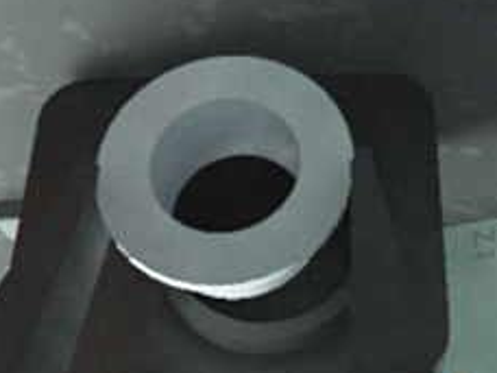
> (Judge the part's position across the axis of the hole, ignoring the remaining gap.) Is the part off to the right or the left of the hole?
It's off to the left.
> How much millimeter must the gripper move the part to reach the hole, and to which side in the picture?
5 mm to the right
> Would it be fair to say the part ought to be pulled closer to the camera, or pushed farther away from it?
pulled
